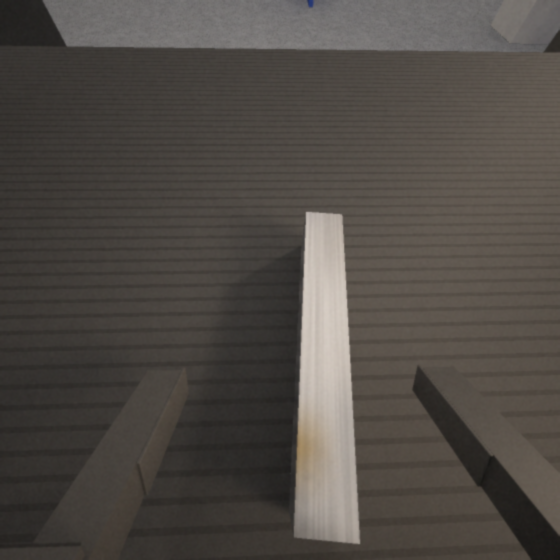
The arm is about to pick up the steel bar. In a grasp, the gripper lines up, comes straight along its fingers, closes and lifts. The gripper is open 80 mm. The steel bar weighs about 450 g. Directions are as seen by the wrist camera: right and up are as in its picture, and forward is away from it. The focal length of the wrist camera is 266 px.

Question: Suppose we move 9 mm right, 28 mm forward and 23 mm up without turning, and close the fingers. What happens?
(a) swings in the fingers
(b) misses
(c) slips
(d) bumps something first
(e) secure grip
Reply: e

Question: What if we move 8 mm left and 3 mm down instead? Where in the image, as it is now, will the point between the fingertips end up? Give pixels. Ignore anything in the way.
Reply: [278, 388]
